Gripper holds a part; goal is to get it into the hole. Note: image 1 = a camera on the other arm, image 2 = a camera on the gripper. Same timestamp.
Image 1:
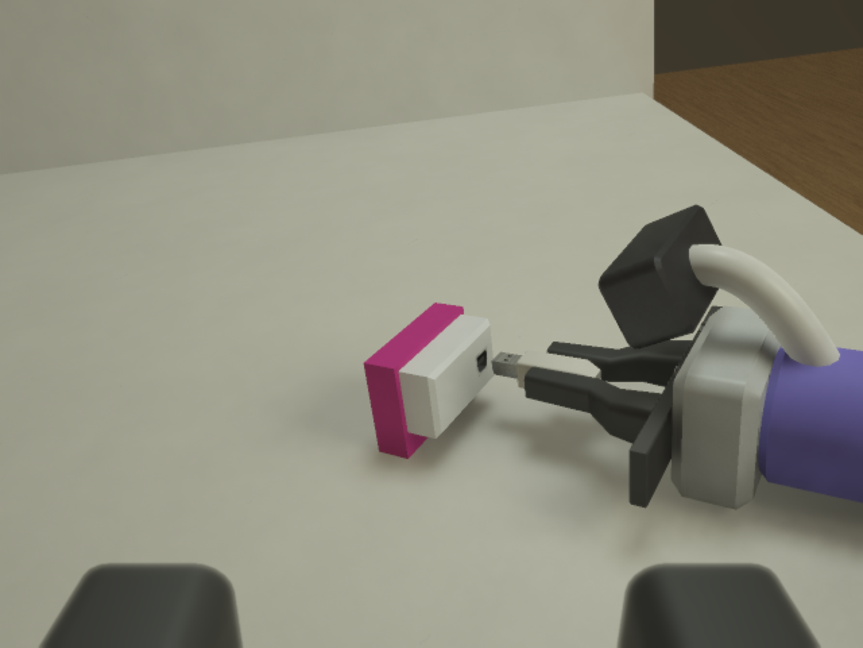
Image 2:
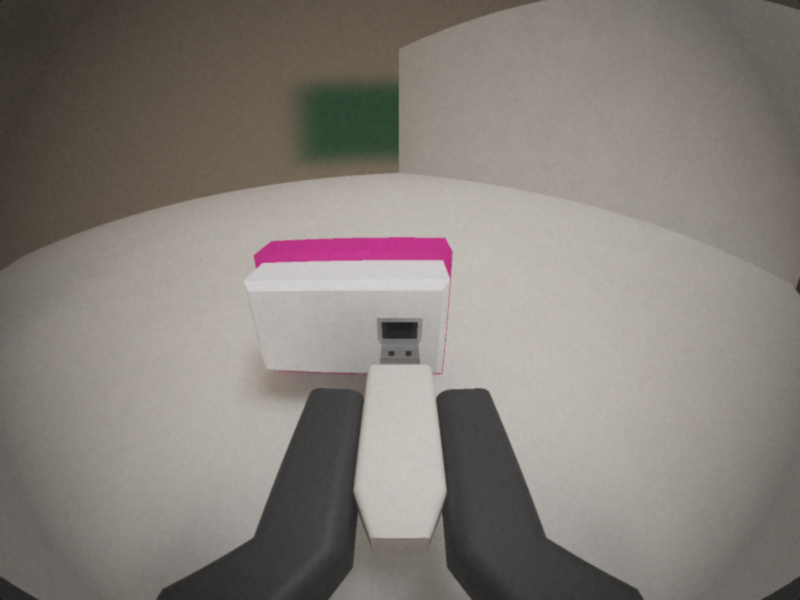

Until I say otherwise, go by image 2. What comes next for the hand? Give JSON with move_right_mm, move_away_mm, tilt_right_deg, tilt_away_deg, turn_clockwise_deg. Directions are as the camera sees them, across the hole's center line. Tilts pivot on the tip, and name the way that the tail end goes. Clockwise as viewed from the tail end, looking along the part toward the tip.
{"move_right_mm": 0.0, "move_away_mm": 0.1, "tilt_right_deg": 0, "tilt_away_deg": 0, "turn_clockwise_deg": 0}
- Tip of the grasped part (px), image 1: (496, 363)
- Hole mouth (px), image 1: (482, 361)
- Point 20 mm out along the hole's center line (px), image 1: (525, 369)
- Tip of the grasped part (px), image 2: (399, 351)
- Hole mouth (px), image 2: (399, 335)
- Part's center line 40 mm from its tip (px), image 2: (399, 520)
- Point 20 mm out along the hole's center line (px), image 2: (400, 392)
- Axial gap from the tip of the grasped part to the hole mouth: 6.6 mm
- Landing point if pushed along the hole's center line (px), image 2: (399, 335)
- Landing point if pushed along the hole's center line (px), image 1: (482, 361)
